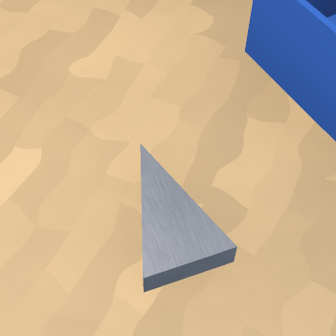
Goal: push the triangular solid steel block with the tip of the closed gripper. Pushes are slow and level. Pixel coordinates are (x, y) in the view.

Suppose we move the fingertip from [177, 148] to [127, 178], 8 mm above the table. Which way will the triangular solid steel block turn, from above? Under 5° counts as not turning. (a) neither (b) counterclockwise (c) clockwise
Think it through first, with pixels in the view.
In the view, it goes mostly left.
The center of mass is at [172, 226].
The push's line passes above the center of mass.
Pushing left, above the center of mass, turns it counterclockwise.
Answer: b
